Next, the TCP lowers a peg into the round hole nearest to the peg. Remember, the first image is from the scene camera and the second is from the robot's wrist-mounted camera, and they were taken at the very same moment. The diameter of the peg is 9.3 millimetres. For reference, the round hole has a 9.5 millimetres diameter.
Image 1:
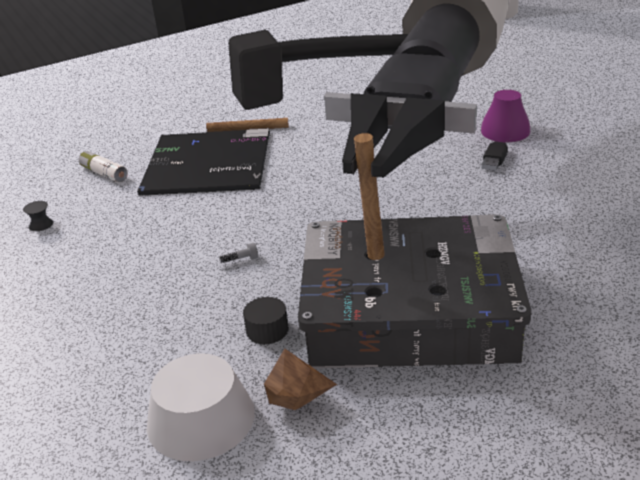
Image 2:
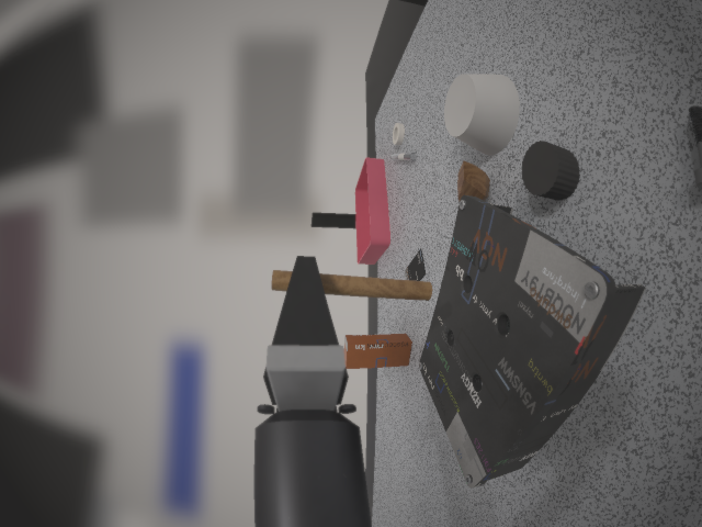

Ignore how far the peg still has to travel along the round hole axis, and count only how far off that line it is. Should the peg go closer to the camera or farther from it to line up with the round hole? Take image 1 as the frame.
Closer
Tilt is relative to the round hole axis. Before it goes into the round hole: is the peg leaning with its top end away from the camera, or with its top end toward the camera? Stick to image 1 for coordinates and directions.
toward
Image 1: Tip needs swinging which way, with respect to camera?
Toward the camera.
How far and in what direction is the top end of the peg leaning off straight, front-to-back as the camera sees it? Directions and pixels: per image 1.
2° toward the camera
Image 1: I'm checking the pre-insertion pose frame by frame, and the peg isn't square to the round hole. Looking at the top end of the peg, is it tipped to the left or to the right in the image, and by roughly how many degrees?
To the left, about 3°
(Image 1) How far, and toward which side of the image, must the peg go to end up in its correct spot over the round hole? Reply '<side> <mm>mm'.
left 2.0mm
